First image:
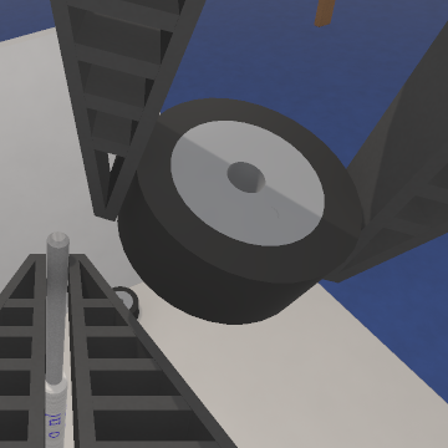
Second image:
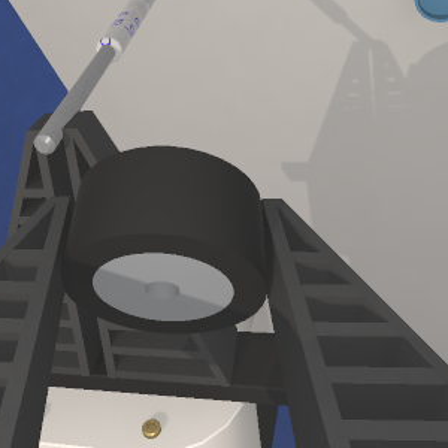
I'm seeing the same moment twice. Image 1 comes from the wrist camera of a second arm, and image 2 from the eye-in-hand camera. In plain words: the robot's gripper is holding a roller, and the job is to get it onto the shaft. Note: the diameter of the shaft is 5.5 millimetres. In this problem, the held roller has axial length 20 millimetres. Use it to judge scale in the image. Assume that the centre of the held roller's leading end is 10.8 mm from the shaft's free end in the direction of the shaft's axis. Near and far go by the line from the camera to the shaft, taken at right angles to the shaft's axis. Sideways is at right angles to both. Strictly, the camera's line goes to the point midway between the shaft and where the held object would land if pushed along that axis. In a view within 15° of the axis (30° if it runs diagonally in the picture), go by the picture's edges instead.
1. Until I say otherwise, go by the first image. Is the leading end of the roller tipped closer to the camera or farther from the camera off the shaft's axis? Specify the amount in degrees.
16.8° farther
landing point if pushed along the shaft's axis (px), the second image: (176, 174)
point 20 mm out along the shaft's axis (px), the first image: (60, 168)
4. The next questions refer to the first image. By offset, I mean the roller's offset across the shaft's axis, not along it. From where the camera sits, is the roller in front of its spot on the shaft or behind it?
in front
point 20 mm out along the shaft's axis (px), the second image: (8, 197)
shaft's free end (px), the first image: (58, 236)
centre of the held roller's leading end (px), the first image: (209, 231)
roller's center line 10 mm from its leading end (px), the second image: (165, 243)
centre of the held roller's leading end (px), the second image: (168, 202)
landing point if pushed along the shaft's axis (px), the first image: (199, 266)
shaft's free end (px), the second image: (42, 147)
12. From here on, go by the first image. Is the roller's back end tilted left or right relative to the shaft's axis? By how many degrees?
7.0° right
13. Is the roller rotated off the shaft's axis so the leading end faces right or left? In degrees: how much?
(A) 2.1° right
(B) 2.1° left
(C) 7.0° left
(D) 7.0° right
C
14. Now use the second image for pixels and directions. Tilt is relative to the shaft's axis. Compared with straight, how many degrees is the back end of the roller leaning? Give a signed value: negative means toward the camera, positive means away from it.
+13.6°
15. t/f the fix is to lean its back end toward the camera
true
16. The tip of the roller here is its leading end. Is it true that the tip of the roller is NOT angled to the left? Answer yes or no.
no
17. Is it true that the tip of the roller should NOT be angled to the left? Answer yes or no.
yes
